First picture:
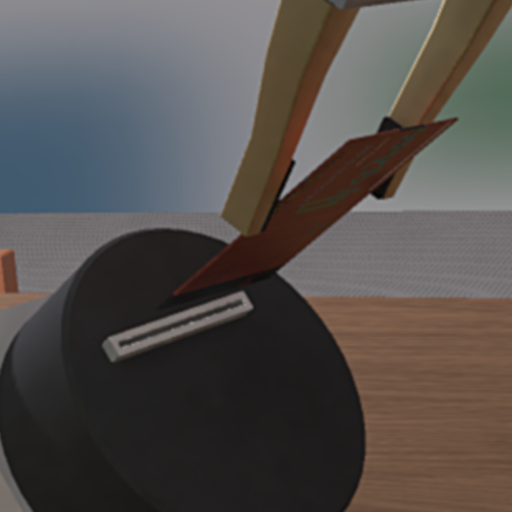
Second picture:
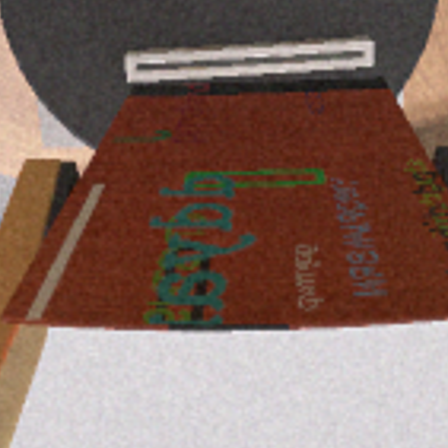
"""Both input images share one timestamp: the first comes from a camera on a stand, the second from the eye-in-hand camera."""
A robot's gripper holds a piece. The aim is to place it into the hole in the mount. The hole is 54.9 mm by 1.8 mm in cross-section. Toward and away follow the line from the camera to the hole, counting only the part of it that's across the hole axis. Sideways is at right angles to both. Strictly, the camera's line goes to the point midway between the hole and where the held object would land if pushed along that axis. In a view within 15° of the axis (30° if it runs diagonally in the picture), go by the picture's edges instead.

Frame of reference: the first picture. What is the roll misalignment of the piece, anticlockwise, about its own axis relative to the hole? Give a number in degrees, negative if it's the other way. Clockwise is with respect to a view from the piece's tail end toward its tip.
0.0
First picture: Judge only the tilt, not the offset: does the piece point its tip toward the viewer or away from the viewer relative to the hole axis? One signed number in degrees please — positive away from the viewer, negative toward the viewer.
-5.7
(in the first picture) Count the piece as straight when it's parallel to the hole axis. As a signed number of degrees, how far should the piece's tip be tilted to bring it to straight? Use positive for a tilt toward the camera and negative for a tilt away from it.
-5.7°
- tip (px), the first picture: (213,293)
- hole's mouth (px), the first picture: (183,322)
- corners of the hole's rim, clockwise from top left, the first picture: (119,341), (240,299), (243,304), (122,346)
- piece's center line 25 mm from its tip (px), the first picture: (266,248)
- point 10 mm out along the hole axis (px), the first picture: (201,306)
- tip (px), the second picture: (258,83)
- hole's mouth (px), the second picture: (251,61)
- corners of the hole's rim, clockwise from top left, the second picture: (138,64), (361,50), (361,57), (138,71)
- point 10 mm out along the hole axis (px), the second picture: (255,73)
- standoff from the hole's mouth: 17.4 mm
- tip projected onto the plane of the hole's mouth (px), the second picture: (251,62)
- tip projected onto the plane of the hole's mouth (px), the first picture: (183,321)
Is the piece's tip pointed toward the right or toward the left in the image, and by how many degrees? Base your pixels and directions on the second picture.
Toward the right, 5.7°
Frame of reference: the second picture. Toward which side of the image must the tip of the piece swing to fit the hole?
Left
